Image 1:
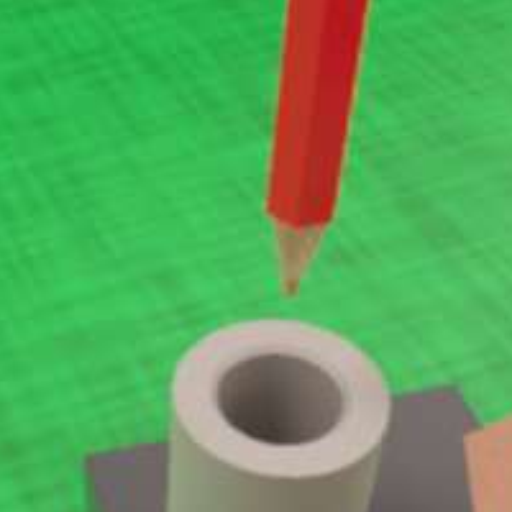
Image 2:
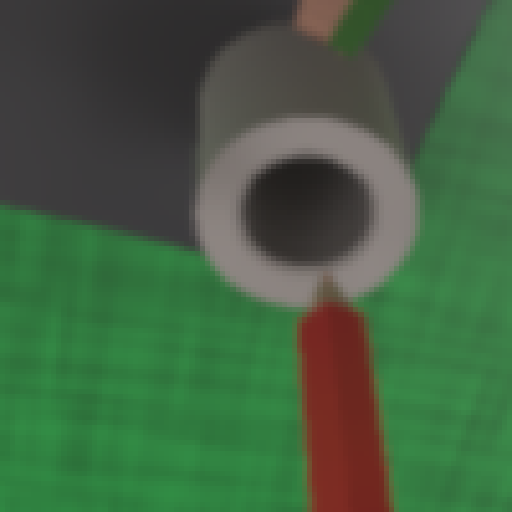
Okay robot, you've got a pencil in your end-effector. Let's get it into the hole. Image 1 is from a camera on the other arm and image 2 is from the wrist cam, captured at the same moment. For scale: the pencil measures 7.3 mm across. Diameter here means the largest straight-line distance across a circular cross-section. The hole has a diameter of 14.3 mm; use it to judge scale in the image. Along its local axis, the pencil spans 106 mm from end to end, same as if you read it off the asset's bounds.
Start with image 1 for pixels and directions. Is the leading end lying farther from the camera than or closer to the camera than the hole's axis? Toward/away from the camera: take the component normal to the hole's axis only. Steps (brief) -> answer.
Image 1: leading end at (289, 295), hole at (279, 393)
Image 2: leading end at (326, 276), hole at (307, 215)
Let g be the gap along the axis, d the offset away from image 1's camera, and s the offset to the right in image 1
s ≈ -0.4 mm
In image 1 it looks 10.1 mm out along the axis: 0.69 g + 0.73 d = 10.1
In image 2 it looks 1.2 mm across the axis (right is positive): -0.78 d - 0.63 s = 1.2
Solving: g = 15.9 mm, d = -1.2 mm
Answer: Closer
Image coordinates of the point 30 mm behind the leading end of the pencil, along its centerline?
(324, 34)
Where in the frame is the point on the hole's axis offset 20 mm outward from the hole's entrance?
(298, 259)
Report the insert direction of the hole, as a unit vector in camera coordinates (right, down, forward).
[0.05, 0.71, 0.70]
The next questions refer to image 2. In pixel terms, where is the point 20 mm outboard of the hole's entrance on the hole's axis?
(316, 299)
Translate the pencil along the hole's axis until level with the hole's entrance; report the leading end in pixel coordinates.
(317, 210)
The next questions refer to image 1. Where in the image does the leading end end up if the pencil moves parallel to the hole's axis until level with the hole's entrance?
(275, 400)
